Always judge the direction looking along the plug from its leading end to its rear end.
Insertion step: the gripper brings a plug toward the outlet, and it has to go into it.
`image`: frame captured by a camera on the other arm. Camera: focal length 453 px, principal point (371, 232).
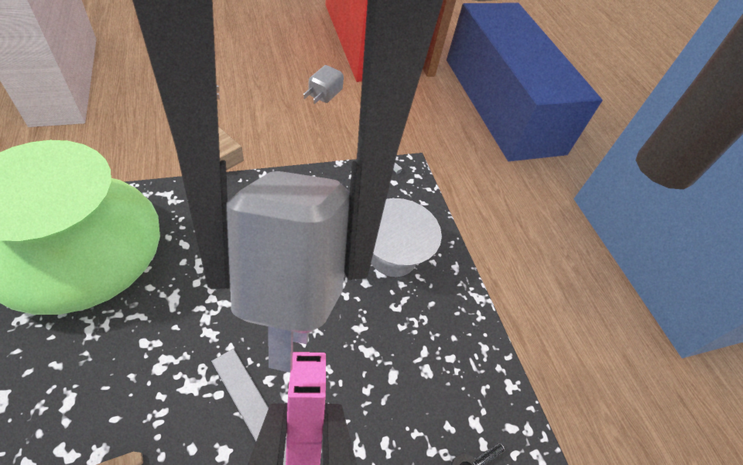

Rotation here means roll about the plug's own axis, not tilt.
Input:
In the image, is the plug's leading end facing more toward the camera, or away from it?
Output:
Away
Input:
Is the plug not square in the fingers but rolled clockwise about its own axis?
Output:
No
